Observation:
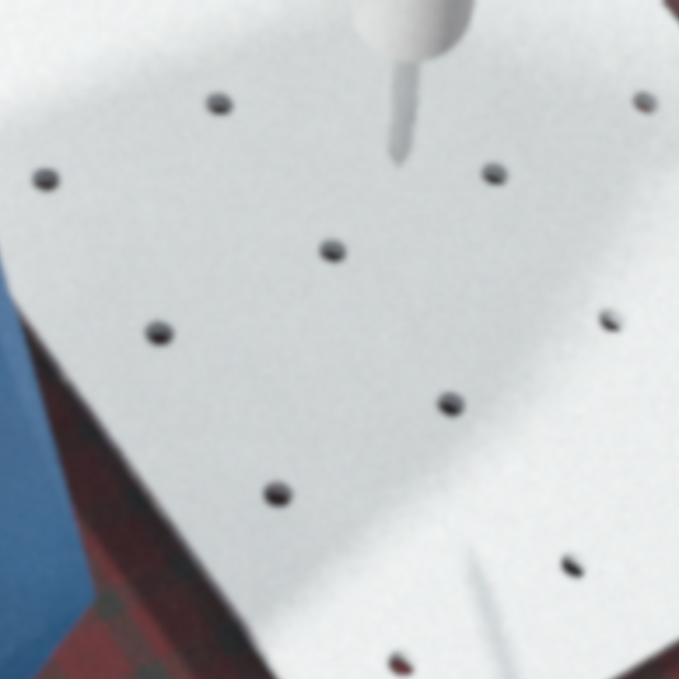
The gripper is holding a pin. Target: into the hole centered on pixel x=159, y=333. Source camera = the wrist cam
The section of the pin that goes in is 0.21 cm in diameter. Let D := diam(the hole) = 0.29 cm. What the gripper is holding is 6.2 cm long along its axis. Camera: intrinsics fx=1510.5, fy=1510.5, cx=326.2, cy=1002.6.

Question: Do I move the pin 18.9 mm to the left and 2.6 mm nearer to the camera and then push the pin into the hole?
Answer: No. Tilt the pin's rear end 5.5 degrees to the right and 16.8 degrees further from the camera, pivoting on its lower end. Then make that move, and slide it straight in.
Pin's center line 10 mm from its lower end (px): x=404, y=94
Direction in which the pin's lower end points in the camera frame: [0.00, 0.00, 1.00]
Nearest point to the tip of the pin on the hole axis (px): x=164, y=151
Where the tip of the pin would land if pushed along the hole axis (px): x=360, y=343
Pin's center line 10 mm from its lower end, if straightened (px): x=420, y=61
